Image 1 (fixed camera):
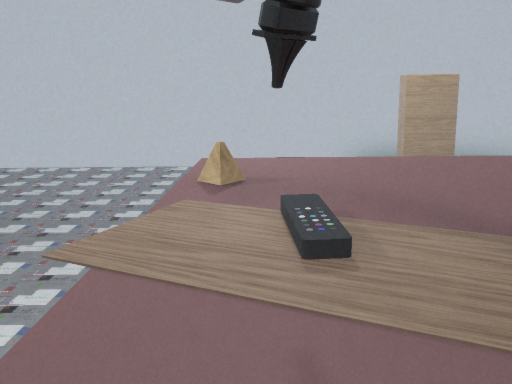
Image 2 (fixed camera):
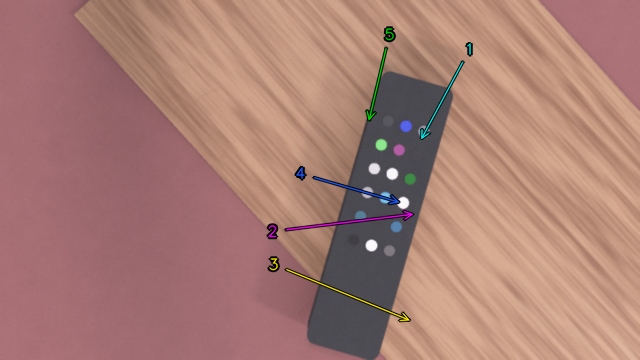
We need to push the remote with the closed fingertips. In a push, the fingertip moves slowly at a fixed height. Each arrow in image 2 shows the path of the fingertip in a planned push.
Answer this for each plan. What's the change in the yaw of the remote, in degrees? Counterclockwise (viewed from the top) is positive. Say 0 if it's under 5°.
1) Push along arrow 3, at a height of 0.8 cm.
36
